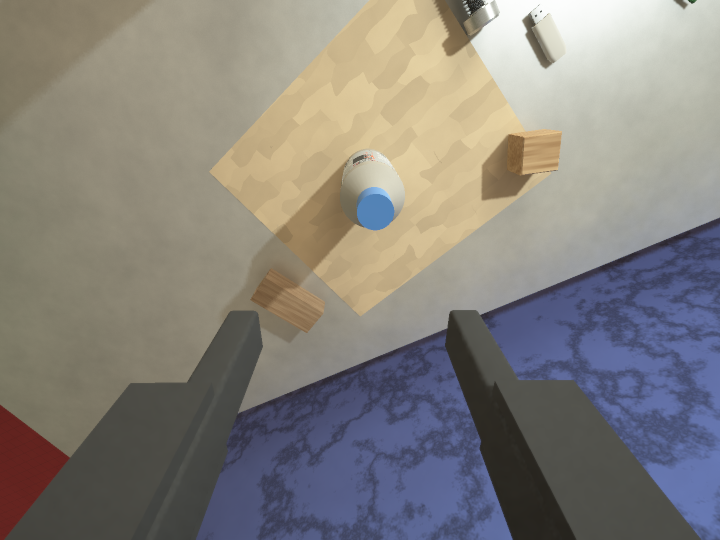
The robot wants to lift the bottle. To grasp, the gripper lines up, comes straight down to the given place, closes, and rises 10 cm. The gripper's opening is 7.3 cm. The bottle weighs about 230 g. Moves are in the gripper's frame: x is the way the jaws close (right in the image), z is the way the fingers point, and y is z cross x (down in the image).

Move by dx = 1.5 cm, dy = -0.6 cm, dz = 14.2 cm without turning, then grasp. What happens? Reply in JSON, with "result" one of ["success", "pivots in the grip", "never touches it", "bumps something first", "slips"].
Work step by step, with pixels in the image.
Open fingertips: [326, 213] and [422, 213]
Their height above the table: 15.5 cm
Way in: clear.
The fingers overlap it by 0.3 cm from their tips.
Width at the pads: 2.7 cm
Once gripped, the pads press on it head-on.
Weight: about 230 g
Center of mass: [370, 186], 0.1 cm horizontally from the middle of where it's gripped
The pads can hold that.
Answer: {"result": "success"}

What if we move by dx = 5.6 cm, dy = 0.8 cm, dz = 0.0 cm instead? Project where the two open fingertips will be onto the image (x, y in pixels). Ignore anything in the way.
[403, 345] and [582, 344]

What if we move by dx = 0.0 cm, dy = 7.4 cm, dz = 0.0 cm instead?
[278, 456] and [429, 455]

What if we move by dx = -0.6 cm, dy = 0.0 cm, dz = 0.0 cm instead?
[246, 329] and [432, 328]

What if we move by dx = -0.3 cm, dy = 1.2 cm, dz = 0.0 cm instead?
[257, 354] and [436, 353]

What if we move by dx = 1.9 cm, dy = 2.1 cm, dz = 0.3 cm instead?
[313, 366] and [484, 365]

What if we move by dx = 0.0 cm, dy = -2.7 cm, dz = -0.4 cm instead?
[248, 273] and [458, 273]

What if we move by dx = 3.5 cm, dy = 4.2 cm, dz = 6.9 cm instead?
[352, 320] and [468, 319]

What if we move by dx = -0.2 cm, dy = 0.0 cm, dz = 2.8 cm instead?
[272, 294] and [428, 294]
